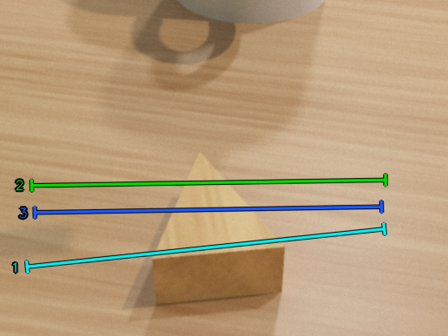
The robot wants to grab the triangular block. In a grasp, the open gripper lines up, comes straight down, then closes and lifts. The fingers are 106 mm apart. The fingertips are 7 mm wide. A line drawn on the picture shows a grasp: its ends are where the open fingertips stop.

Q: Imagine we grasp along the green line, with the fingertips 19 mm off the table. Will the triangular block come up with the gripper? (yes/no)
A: no
